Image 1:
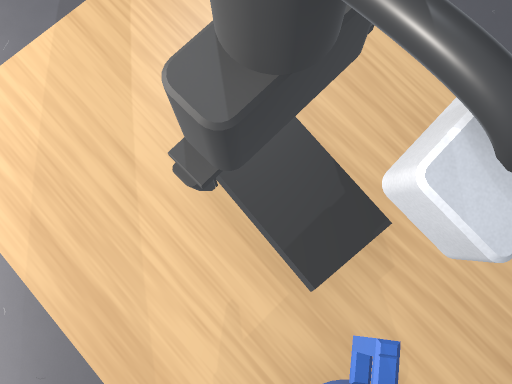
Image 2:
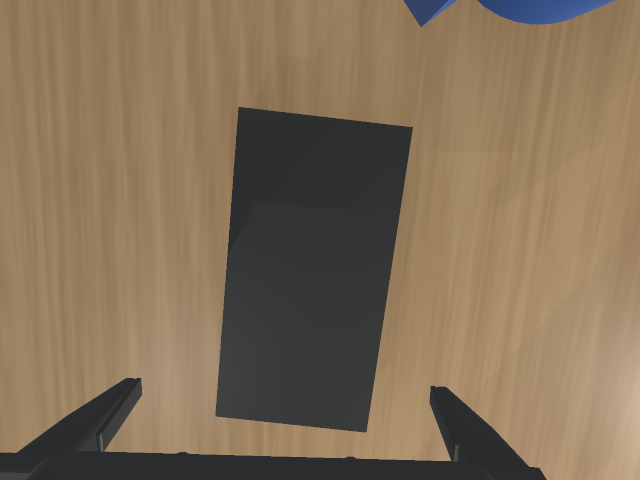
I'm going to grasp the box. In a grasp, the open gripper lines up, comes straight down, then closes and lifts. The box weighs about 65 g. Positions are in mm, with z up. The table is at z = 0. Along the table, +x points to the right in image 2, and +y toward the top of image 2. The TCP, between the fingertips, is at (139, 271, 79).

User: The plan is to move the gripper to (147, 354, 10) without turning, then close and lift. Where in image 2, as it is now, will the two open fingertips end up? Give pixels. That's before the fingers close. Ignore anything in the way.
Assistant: (203, 115) and (424, 121)

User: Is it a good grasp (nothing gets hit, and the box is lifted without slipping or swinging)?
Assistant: Yes.
